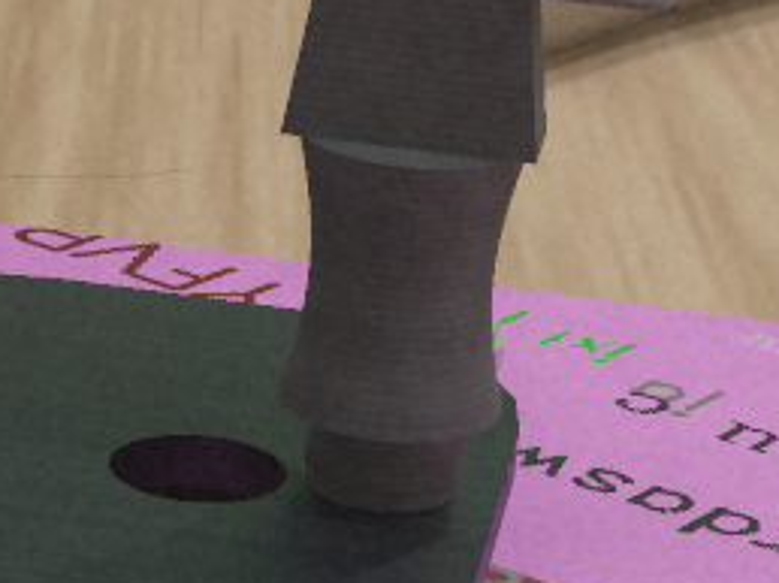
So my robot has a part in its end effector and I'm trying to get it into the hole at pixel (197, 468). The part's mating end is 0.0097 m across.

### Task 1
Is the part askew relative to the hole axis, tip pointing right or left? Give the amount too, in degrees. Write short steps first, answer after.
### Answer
Tip at (381, 482)
30 mm back along its center line: (426, 9)
If it were straight, that would be at (427, 9)
The difference has a component of 1.4 px left
At about 17.15 px/mm, that's 1.4 / 17.15 = 0.1 mm
Its top leans asin(0.1 / 30) = 0° that way
Final answer: 0°

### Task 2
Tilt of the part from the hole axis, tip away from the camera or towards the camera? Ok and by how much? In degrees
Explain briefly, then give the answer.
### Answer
Tip at (381, 482)
30 mm back along its center line: (426, 9)
If it were straight, that would be at (427, 9)
The difference has a component of 0.2 px towards the camera
At about 4.37 px/mm, that's 0.2 / 4.37 = 0.0 mm
Its top leans asin(0.0 / 30) = 0° that way
Final answer: 0°

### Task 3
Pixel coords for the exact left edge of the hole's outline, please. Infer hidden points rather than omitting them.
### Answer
(108, 460)

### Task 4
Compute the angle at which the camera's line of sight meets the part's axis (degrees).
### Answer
68°

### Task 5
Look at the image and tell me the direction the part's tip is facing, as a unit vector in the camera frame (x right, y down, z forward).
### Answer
[-0.07, 0.93, 0.37]

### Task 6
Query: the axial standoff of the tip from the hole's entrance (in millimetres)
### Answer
0.2 mm

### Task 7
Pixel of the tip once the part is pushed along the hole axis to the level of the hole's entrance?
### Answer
(381, 485)
